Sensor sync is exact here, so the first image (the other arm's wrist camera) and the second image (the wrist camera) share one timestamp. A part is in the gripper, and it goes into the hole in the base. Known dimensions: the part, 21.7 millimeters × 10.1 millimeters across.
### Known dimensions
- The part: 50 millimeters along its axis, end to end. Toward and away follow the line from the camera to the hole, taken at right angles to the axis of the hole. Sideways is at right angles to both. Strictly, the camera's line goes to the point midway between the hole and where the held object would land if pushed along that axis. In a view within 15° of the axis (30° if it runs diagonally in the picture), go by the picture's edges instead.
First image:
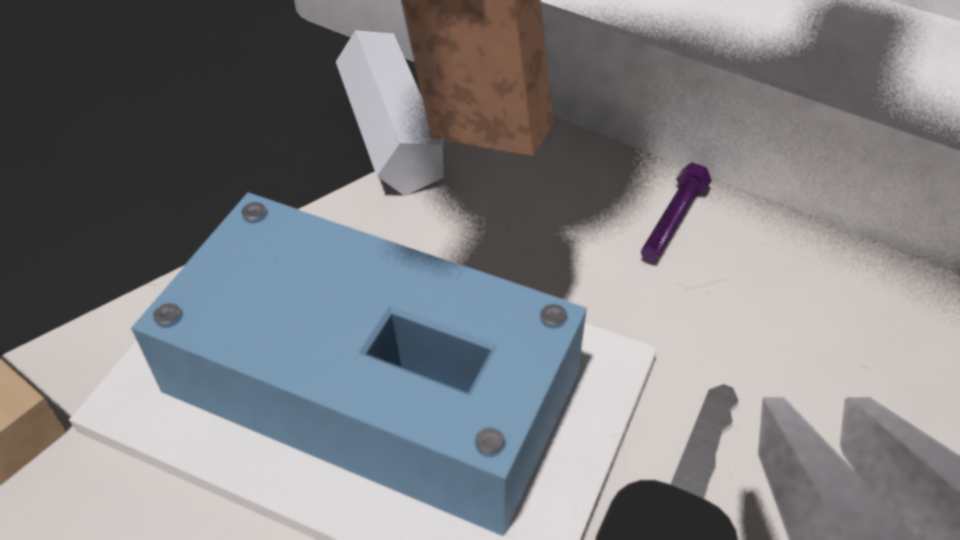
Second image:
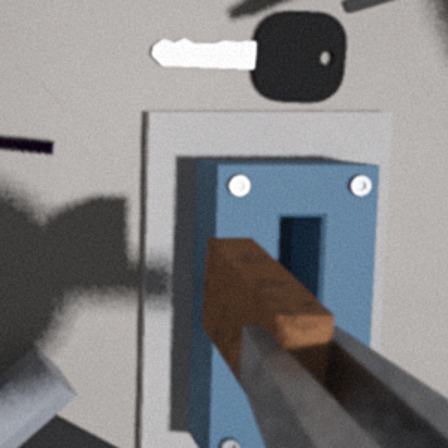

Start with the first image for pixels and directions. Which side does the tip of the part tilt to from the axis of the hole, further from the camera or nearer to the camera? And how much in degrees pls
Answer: Nearer, 4°
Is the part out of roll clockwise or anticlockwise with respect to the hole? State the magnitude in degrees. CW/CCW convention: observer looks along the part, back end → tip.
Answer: 0°
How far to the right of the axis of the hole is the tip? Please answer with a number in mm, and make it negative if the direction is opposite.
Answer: +14
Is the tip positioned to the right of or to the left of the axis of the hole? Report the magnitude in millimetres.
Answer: Right, 14 mm
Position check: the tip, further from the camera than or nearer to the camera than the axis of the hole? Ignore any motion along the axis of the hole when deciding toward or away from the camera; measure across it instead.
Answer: Further
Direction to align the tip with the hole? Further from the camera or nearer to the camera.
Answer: Nearer
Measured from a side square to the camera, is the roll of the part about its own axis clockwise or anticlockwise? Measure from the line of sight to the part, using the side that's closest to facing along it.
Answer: Clockwise
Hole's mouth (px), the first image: (428, 349)
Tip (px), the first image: (492, 135)
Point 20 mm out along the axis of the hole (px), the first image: (423, 286)
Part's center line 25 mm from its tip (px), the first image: (474, 23)
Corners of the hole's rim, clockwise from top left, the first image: (391, 310), (491, 346), (468, 390), (364, 351)
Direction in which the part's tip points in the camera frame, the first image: [0.14, 0.69, 0.71]
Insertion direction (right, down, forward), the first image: [0.01, 0.65, 0.76]
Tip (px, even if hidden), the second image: (224, 280)
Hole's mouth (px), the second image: (300, 259)
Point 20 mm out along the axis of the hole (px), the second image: (330, 272)
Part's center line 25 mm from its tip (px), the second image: (258, 321)
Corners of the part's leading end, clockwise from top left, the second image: (211, 240), (244, 240), (238, 318), (205, 318)
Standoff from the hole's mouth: 33 mm
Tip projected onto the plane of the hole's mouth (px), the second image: (190, 256)
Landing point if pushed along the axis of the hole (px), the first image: (491, 249)
